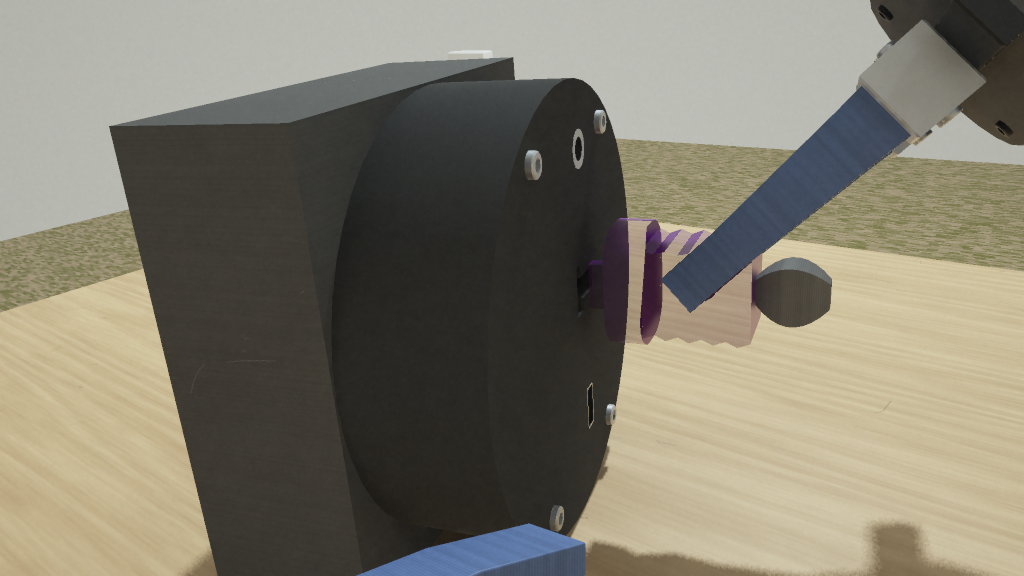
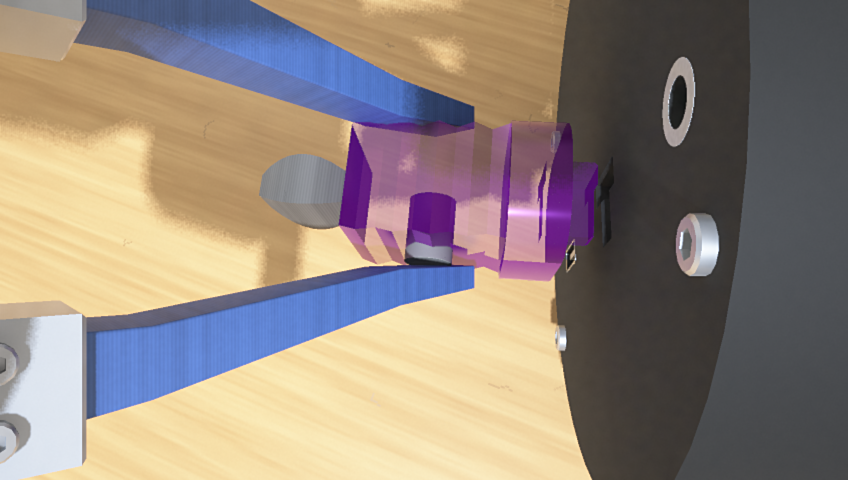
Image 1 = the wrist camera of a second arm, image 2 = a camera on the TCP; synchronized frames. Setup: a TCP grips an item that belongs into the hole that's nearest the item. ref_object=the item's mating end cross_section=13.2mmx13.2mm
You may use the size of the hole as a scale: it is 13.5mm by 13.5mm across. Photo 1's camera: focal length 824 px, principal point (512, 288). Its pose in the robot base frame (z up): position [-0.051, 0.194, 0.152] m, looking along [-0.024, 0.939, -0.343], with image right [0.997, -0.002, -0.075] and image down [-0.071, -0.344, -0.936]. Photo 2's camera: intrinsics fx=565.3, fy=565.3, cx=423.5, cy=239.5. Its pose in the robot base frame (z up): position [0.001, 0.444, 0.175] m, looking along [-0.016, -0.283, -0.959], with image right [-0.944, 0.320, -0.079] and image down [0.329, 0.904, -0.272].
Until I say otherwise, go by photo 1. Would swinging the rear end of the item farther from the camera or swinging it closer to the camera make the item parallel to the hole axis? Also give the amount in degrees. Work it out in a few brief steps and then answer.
If it were straight, the item would be seen about 75° from end-on
It's seen about 72° from end-on
Its rear end leans 75 - 72 = 3° closer to the camera, so its tip points farther from the camera
So: 3 degrees farther
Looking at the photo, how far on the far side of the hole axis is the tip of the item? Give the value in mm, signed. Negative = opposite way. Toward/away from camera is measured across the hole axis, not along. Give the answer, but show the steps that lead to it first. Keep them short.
Photo 1: tip at (595, 278), hole at (584, 284)
Photo 2: tip at (590, 208), hole at (605, 206)
Let g be the gap along the axis, d the offset away from photo 1's camera, and s the offset downward in photo 1
s ≈ -1.9 mm
In photo 1 it looks 3.1 mm out along the axis: 0.96 g + 0.28 d = 3.1
In photo 2 it looks 0.5 mm across the axis (down is positive): 1.0 d - 0.03 s = 0.5
Solving: g = 3.1 mm, d = 0.4 mm
So: 0.4
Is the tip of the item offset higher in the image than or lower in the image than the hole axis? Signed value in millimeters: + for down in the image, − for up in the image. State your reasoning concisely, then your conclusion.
Tip at (595, 278), hole at (584, 284)
Gap along the axis ≈ 3.1 mm
Pushed straight in, it lands at (585, 277)
Its miss has a component of 6.6 px up in the image
Scale that way ≈ 3.45 px/mm
Offset = 6.6 / 3.45 = 1.9 mm
So: -1.9
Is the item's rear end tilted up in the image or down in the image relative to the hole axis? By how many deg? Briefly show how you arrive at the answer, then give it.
Tip at (595, 278)
50 mm back along its center line: (776, 290)
If it were straight, that would be at (776, 288)
The difference has a component of 2.6 px down in the image
At about 3.76 px/mm, that's 2.6 / 3.76 = 0.7 mm
Its rear end leans asin(0.7 / 50) = 1° that way, so its tip points up in the image
So: 1 degree down
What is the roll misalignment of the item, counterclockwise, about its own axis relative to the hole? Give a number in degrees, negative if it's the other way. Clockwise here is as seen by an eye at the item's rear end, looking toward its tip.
0
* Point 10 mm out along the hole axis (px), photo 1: (618, 286)
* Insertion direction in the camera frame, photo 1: [-0.93, -0.06, 0.36]
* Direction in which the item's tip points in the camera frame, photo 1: [-0.91, -0.07, 0.40]
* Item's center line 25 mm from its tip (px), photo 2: (459, 201)
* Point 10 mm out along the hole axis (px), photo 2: (552, 205)
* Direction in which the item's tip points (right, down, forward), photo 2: [0.99, 0.06, -0.10]
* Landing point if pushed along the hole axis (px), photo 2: (607, 209)
